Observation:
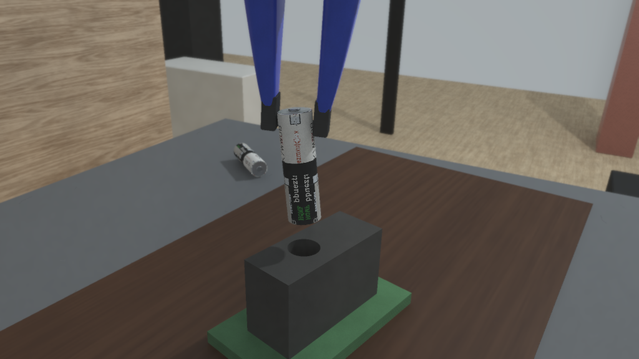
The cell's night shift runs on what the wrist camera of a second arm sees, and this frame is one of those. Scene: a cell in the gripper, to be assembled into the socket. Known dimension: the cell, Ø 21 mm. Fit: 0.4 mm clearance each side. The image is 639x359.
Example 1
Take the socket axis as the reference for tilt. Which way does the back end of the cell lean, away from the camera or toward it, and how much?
Away from the camera, 4 degrees.

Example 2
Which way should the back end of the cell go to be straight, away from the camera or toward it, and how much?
Toward the camera, 4 degrees.

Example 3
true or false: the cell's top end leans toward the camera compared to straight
false

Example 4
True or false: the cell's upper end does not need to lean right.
false

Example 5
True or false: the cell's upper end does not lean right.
true

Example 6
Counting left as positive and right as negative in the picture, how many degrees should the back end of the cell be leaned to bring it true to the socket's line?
-6°
